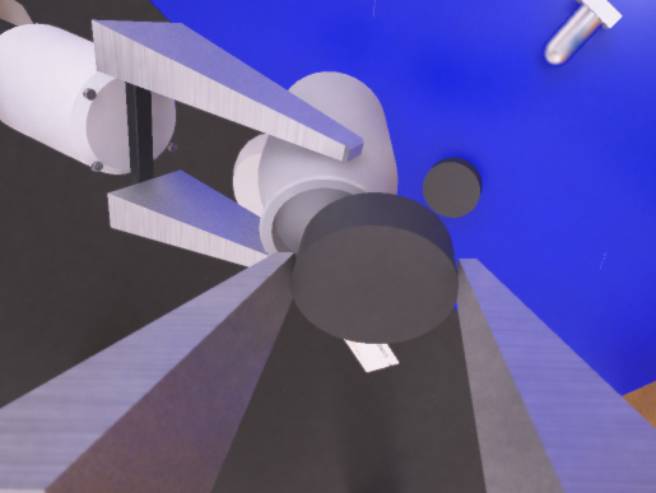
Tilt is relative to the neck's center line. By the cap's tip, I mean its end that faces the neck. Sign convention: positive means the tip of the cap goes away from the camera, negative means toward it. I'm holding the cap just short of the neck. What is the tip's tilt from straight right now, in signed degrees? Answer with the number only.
-4
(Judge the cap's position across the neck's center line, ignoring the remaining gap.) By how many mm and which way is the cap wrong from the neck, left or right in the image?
20 mm right
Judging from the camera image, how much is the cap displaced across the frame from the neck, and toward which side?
20 mm toward the right
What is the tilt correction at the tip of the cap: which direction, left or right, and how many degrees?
Left, 6°
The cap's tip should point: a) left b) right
a
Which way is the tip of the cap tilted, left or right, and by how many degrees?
Right, 6 degrees
